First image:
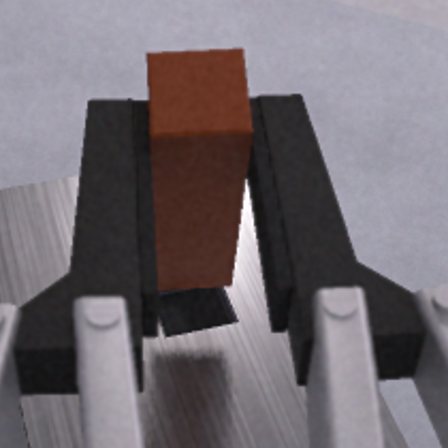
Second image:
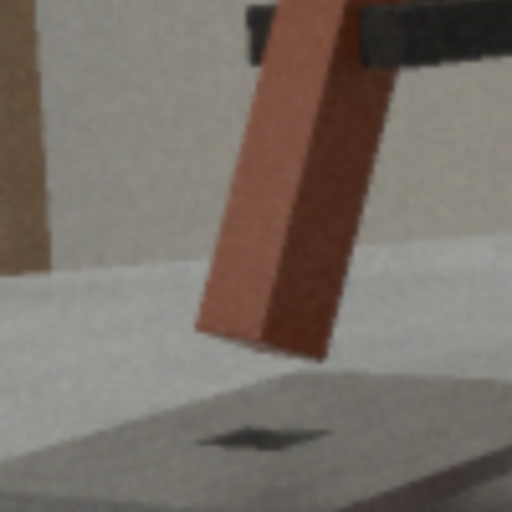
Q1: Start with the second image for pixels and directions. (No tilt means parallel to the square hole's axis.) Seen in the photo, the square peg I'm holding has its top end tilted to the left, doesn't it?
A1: No

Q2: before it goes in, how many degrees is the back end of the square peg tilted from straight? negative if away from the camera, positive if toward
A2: -14°

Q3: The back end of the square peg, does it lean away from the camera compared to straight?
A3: Yes
